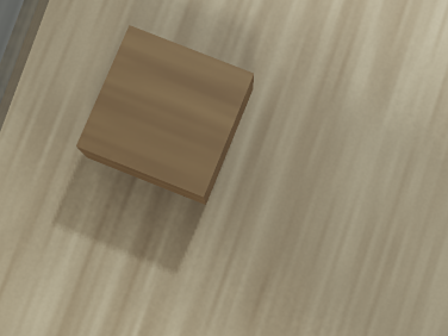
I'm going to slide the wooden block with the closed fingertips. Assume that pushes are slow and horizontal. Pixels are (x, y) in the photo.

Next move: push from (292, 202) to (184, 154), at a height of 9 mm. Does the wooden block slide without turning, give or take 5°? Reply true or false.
false
